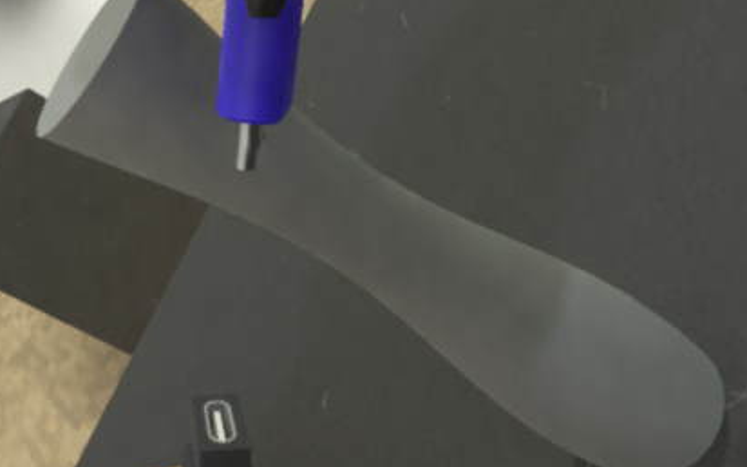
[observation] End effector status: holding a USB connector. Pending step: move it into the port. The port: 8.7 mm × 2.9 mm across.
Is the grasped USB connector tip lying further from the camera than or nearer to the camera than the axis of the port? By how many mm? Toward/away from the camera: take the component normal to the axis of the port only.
8.9 mm further
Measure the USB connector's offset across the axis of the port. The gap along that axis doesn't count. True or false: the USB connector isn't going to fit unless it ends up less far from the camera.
True
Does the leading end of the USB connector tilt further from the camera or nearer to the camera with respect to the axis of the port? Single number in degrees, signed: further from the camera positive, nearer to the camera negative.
-1
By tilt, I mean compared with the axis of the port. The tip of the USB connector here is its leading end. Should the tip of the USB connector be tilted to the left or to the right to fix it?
The tip should be tilted to the right.
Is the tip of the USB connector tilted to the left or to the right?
The tip is tilted to the left.
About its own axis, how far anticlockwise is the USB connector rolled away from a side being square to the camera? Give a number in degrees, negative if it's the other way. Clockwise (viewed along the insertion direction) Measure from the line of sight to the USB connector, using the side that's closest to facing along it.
-9
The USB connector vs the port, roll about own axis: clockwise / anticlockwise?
Clockwise
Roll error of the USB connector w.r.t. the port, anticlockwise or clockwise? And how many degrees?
20 degrees clockwise
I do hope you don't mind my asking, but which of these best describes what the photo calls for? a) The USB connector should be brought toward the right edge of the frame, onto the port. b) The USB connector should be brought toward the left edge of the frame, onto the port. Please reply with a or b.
b
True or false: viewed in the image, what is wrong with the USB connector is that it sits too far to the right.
True
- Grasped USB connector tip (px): (249, 163)
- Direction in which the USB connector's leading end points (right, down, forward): [-0.08, 0.94, 0.32]
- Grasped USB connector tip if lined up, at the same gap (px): (221, 185)
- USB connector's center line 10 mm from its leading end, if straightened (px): (251, 88)
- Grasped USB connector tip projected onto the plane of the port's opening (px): (245, 384)
